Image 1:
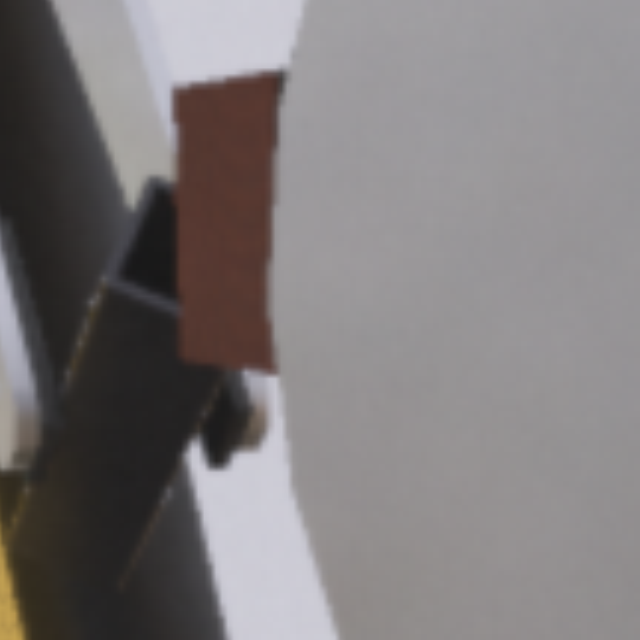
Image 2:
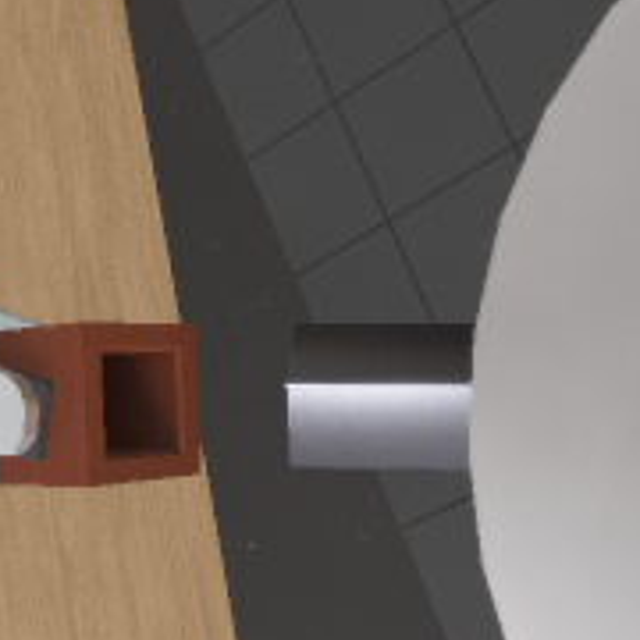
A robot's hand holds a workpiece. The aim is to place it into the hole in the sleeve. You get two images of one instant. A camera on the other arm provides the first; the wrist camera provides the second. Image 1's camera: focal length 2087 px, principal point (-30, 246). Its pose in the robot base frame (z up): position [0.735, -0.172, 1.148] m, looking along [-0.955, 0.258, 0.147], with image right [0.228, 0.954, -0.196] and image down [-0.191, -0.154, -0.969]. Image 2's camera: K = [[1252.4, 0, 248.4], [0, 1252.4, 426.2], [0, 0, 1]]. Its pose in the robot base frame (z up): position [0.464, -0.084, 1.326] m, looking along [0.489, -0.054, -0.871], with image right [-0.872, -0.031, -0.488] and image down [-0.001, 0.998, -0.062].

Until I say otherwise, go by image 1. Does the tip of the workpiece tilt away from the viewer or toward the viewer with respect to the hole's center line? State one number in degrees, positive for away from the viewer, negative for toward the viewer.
-6
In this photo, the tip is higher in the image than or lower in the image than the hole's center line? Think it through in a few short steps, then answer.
Tip at (195, 255), hole at (303, 217)
Gap along the axis ≈ 25.5 mm
Pushed straight in, it lands at (303, 260)
Its miss has a component of 42.8 px toward the bottom of the picture
Scale that way ≈ 11.42 px/mm
Offset = 42.8 / 11.42 = 3.7 mm
Answer: lower
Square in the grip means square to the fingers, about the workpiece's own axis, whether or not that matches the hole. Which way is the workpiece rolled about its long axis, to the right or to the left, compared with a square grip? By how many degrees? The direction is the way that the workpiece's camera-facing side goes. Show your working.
Across its tip, its midline runs from (124, 226) to (266, 284)
Square in the fingers, that would run from (122, 260) to (266, 249)
So it's rolled about 33° to the left
Answer: left, 33°
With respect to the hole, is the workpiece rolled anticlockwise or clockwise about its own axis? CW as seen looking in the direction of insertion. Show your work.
Across its tip, its midline runs from (124, 226) to (266, 284)
Matched to the hole, that would run from (122, 259) to (267, 250)
So it's rolled about 32° anticlockwise
Answer: anticlockwise
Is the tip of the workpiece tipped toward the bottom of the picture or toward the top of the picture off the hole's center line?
up
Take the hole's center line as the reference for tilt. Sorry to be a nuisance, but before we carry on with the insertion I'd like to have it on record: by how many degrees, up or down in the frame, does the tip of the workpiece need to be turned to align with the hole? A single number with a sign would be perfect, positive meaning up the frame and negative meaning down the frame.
-34°
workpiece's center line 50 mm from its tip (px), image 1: (97, 485)
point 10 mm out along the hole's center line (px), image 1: (258, 217)
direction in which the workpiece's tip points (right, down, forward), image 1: [0.14, -0.55, -0.82]
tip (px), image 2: (292, 394)
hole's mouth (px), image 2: (144, 401)
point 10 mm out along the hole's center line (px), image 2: (192, 400)
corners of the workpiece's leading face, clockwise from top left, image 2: (295, 320), (298, 409), (290, 471), (286, 378)
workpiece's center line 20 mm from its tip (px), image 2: (439, 396)
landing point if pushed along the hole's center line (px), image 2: (161, 399)
